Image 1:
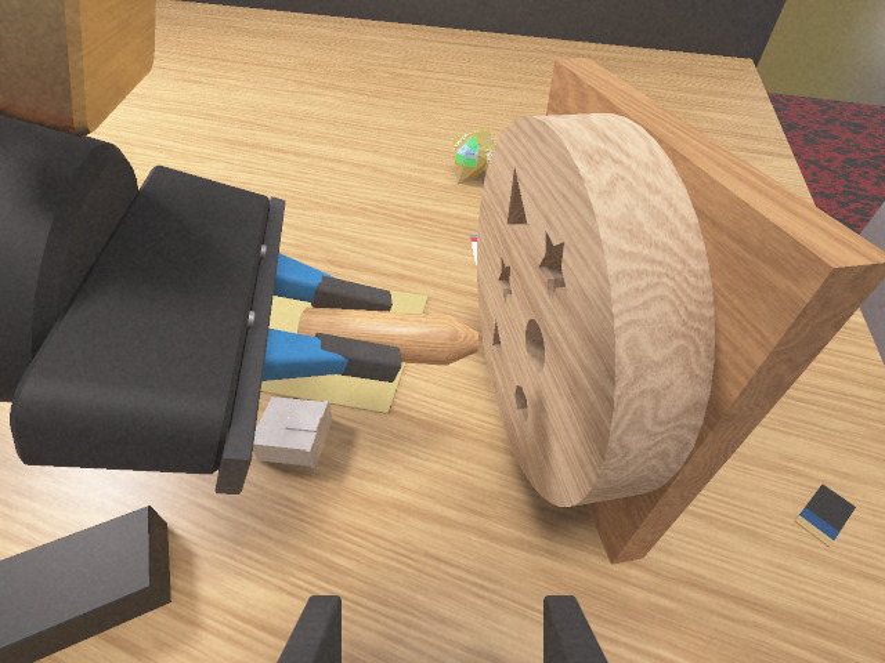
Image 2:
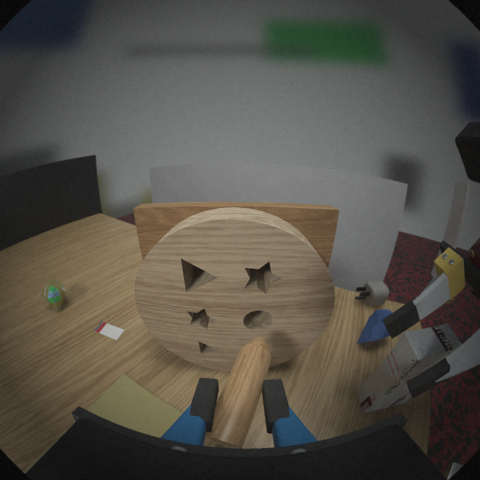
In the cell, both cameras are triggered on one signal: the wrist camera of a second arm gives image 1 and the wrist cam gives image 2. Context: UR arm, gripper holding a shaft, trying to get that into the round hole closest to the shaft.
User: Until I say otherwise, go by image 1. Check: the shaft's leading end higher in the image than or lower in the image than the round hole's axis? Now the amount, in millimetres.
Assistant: higher, 3.7 mm
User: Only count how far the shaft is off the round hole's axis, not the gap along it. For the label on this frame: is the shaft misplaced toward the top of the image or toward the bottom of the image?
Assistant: Top
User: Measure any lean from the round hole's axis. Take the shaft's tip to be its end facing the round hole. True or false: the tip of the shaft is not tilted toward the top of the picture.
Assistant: True
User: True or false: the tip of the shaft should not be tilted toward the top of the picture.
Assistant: False
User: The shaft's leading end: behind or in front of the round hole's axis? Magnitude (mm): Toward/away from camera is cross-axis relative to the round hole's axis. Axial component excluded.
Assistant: in front, 3.7 mm
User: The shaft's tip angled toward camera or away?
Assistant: toward
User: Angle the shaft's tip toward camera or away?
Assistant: away
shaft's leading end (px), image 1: (478, 342)
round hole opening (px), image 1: (534, 345)
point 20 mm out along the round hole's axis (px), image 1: (481, 352)
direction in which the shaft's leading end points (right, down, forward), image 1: [0.99, 0.06, -0.10]
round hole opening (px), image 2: (258, 320)
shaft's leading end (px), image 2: (260, 340)
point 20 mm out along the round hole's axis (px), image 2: (259, 343)
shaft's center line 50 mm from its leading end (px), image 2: (231, 418)
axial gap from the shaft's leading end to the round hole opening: 21.6 mm
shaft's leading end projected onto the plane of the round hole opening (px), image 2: (258, 315)
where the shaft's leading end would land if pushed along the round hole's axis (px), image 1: (536, 335)
